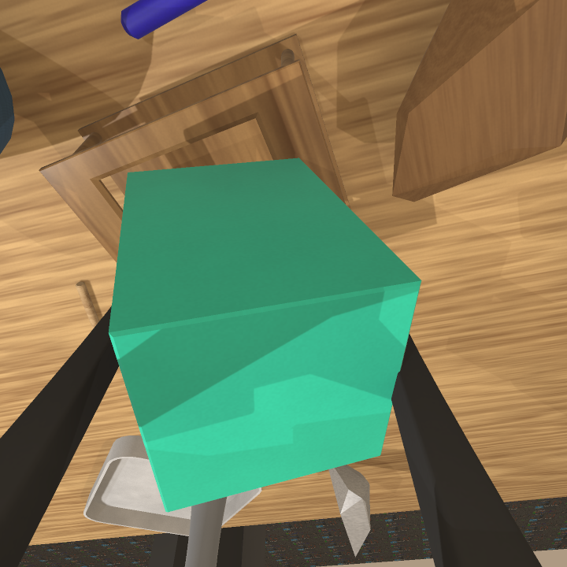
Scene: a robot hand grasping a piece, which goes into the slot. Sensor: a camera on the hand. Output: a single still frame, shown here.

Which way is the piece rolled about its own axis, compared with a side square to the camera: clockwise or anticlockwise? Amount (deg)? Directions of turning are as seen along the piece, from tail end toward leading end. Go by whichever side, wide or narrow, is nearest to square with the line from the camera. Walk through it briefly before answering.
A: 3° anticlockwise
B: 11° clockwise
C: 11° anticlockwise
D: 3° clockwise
Across its leading end, its midline runs from (146, 249) to (295, 230)
Square to the camera, that would run from (150, 262) to (294, 218)
So it's rolled about 11° clockwise
Answer: B

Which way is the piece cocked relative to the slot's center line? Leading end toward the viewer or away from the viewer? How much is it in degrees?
Away, 11°

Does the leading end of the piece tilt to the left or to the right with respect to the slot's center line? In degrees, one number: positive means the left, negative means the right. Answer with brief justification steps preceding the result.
Leading end at (223, 239)
50 mm back along its center line: (251, 323)
If it were straight, that would be at (204, 344)
The difference has a component of 40.3 px to the right
At about 3.62 px/mm, that's 40.3 / 3.62 = 11.1 mm
Its tail end leans asin(11.1 / 50) = 13° that way, so its leading end points to the left
Answer: 13

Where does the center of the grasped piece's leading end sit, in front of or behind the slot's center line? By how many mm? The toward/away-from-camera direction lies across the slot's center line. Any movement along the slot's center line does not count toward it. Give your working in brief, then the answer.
Leading end at (223, 239), slot at (214, 223)
Gap along the axis ≈ 13.7 mm
Pushed straight in, it lands at (227, 219)
Its miss has a component of 7.0 px toward the viewer
Scale that way ≈ 2.09 px/mm
Offset = 7.0 / 2.09 = 3.3 mm
Answer: In front, 3.3 mm

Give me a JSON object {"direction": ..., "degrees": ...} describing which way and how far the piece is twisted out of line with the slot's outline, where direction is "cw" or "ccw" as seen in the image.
{"direction": "cw", "degrees": 22}

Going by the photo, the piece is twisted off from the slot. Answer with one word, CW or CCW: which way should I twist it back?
CCW

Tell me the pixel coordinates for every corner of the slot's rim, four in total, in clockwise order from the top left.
(97, 181), (255, 119), (314, 259), (184, 297)

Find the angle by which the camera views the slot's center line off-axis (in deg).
35°

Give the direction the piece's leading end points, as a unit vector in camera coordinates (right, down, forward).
[-0.27, -0.54, 0.80]
